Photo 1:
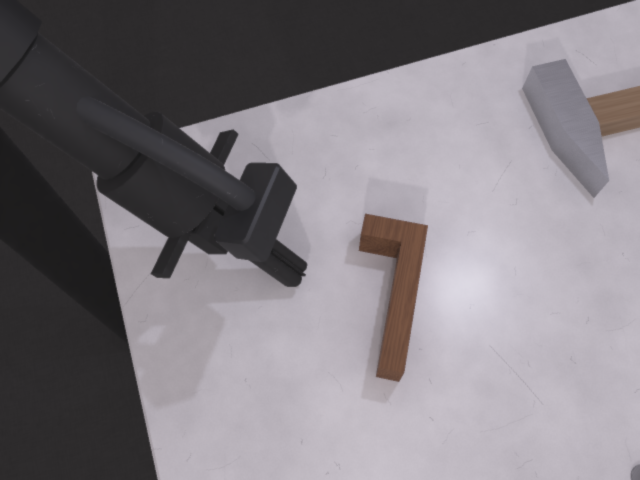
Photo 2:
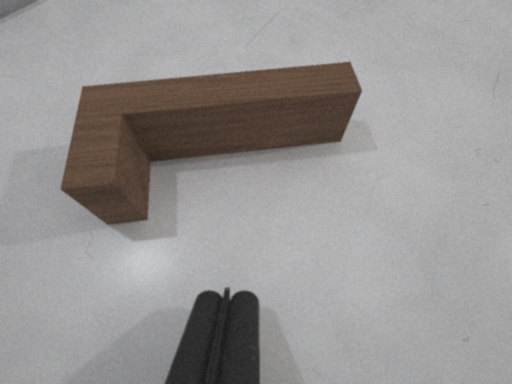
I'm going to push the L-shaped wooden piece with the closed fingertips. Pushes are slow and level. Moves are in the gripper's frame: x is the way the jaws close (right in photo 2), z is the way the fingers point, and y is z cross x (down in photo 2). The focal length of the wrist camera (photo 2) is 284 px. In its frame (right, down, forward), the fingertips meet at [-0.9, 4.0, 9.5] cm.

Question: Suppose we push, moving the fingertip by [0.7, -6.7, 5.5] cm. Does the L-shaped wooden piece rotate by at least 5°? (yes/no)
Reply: yes
